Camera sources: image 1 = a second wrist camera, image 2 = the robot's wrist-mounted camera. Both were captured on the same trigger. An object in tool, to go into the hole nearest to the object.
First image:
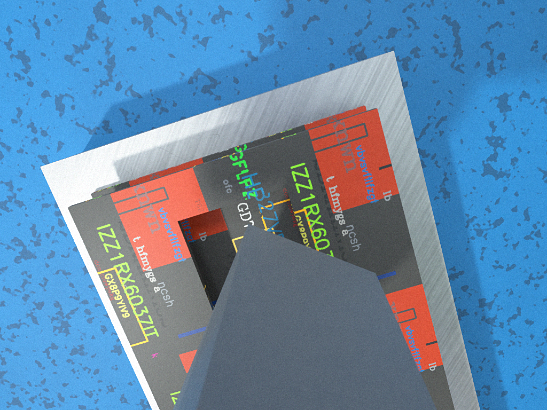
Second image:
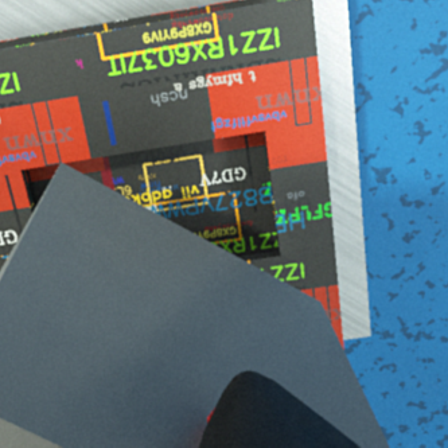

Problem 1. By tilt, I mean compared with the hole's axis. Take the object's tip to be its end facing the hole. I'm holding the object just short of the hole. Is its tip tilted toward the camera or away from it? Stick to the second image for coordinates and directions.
Away from the camera.
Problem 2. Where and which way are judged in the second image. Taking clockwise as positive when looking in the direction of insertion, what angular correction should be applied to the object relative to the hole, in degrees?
-40°
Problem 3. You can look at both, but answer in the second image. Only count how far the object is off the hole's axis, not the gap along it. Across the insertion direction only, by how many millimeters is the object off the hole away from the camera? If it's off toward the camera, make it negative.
+1.5 mm
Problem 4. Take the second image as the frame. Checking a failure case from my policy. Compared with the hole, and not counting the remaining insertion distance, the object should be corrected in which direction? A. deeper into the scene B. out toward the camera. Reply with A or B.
B
